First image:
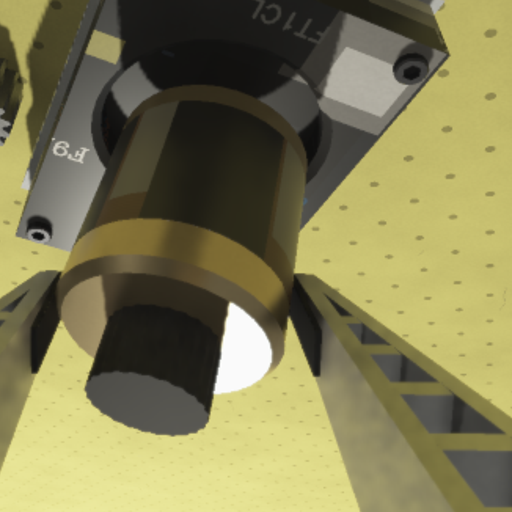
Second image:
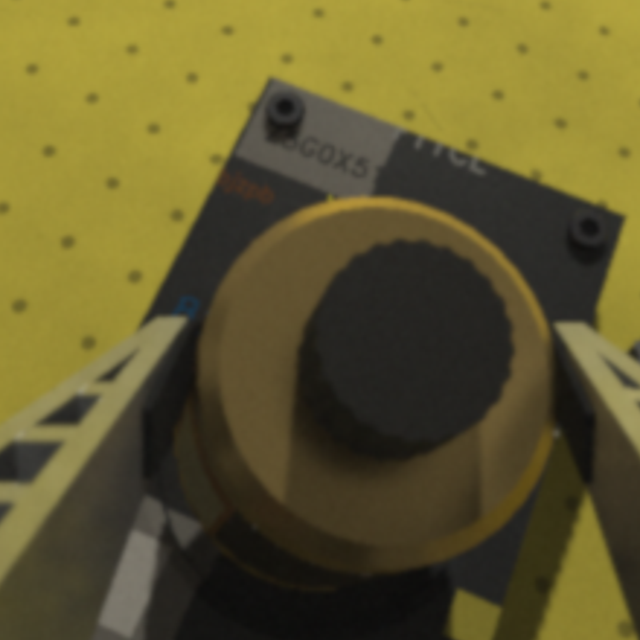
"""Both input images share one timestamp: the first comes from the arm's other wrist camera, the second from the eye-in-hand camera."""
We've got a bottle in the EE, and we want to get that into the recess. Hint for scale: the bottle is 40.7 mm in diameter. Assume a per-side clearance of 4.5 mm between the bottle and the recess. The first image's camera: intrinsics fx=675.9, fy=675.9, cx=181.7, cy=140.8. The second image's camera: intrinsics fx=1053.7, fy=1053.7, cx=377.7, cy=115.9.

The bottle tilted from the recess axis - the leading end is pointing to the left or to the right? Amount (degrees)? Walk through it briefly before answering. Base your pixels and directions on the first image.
Leading end at (214, 152)
50 mm back along its center line: (158, 357)
If it were straight, that would be at (208, 362)
The difference has a component of 49.5 px to the left
At about 6.01 px/mm, that's 49.5 / 6.01 = 8.2 mm
Its back end leans asin(8.2 / 50) = 9° that way, so its leading end points to the right
Final answer: Right, 9 deg
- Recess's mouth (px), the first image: (210, 139)
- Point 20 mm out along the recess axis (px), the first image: (208, 206)
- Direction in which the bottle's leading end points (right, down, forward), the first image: [0.22, -0.67, 0.71]
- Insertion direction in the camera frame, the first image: [0.05, -0.68, 0.73]
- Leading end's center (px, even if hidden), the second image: (315, 438)
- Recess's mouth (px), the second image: (321, 444)
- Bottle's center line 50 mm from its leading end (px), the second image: (396, 356)
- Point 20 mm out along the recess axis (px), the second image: (323, 420)
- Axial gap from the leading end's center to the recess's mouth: 4.3 mm
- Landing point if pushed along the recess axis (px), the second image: (315, 443)
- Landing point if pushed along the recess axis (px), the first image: (214, 139)
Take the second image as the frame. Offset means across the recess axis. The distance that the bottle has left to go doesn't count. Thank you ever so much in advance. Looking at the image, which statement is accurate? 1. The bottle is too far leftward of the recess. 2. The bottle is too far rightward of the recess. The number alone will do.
1
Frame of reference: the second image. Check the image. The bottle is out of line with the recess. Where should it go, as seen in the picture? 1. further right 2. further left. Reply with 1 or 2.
1
